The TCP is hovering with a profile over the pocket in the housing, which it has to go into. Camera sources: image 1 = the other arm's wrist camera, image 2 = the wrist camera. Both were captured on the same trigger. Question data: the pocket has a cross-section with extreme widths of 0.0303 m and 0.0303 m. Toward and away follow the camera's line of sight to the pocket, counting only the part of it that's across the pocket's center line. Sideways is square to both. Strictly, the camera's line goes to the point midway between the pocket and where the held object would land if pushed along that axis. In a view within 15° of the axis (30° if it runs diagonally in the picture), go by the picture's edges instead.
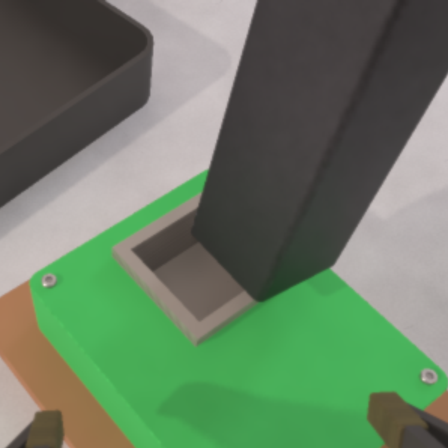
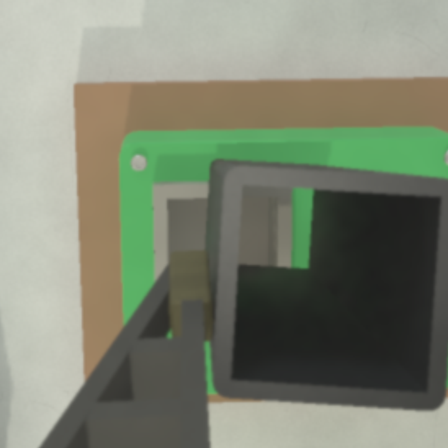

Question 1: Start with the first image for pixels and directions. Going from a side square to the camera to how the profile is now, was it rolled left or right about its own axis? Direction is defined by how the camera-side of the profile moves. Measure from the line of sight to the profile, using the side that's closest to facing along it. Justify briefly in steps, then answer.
Across its leading end, its midline runs from (228, 213) to (299, 283)
Square to the camera, that would run from (212, 227) to (314, 267)
So it's rolled about 32° left
Answer: Left
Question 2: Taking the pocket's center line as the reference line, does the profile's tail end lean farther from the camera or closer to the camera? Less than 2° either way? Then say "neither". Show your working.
If it were straight, the profile would be seen about 39° from end-on
It's seen about 48° from end-on
Its tail end leans 48 - 39 = 9° farther from the camera, so its leading end points closer to the camera
Answer: Farther
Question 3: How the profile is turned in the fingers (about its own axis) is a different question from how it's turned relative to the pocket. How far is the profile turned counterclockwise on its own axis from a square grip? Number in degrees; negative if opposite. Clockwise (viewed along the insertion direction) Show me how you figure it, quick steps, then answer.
Across its leading end, its midline runs from (228, 213) to (299, 283)
Square in the fingers, that would run from (224, 215) to (304, 280)
So it's rolled about 7° clockwise
Answer: -7
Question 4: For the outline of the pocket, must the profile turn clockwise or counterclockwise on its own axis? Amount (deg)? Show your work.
Across its leading end, its midline runs from (228, 213) to (299, 283)
Matched to the pocket, that would run from (225, 214) to (302, 281)
So it's rolled about 4° clockwise
Answer: 4° counterclockwise
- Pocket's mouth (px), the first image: (204, 257)
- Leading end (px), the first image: (262, 246)
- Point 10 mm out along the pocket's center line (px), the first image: (209, 235)
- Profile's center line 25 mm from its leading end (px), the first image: (294, 173)
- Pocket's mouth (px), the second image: (222, 251)
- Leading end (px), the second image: (263, 218)
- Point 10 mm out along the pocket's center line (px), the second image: (225, 261)
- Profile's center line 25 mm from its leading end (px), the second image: (271, 226)
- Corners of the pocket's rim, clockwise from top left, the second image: (167, 198), (278, 196), (277, 302), (168, 305)
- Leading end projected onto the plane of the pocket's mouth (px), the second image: (260, 211)
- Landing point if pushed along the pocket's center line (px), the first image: (257, 262)
